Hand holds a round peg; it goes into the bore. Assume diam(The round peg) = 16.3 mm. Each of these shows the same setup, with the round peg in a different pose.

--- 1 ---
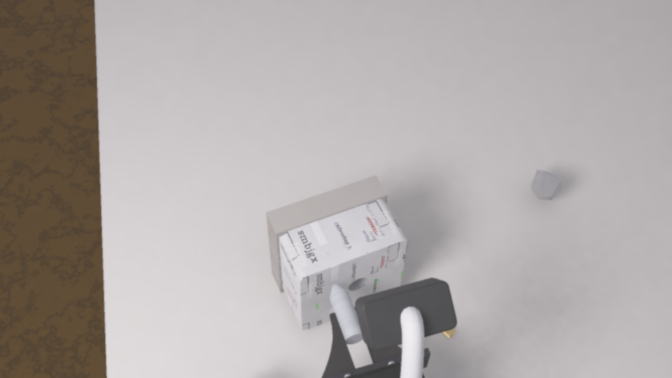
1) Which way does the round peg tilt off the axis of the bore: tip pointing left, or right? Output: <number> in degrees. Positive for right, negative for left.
6
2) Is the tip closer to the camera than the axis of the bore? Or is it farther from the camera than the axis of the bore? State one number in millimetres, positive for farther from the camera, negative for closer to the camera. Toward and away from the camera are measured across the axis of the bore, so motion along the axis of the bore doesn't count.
-24.8
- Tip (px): [335, 285]
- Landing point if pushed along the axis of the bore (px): [333, 282]
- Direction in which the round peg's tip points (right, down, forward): [-0.30, -0.77, 0.57]

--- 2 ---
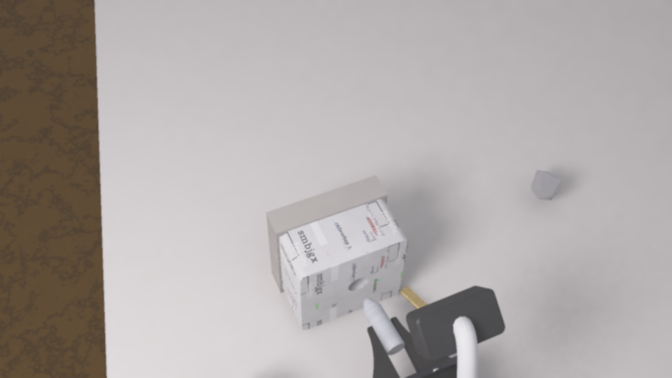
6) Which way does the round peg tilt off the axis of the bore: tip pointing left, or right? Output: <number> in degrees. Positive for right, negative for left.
-4
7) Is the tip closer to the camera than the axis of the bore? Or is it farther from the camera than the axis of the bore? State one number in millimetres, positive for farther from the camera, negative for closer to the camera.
1.7
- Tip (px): [366, 300]
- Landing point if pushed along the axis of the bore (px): [358, 284]
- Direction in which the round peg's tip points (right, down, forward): [-0.46, -0.72, 0.52]

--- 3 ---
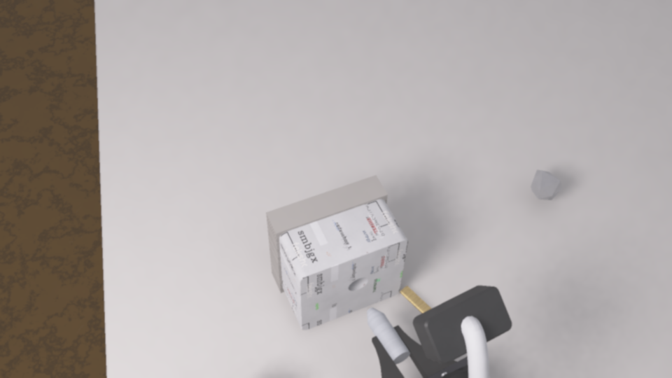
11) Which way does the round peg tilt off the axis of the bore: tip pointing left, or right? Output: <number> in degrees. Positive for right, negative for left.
-5
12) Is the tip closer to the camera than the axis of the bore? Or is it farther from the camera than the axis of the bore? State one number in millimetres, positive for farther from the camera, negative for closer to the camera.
4.6
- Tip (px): [370, 310]
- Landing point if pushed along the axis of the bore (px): [358, 286]
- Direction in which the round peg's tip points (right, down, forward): [-0.48, -0.69, 0.55]

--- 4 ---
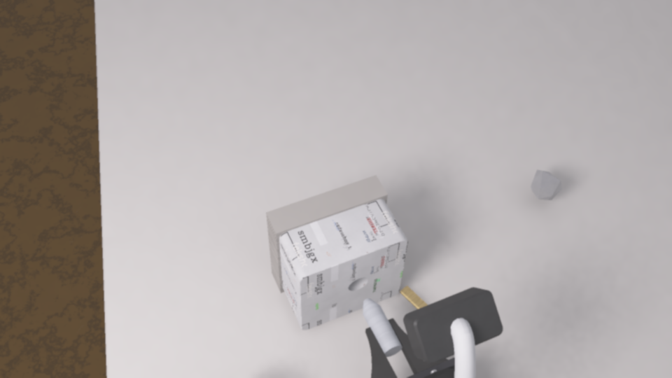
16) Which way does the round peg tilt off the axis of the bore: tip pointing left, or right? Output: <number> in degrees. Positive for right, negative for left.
0
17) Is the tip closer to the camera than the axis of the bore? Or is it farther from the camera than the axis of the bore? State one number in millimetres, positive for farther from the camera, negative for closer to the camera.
0.0
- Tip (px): [366, 300]
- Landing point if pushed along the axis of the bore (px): [358, 284]
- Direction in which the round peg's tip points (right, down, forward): [-0.40, -0.74, 0.54]
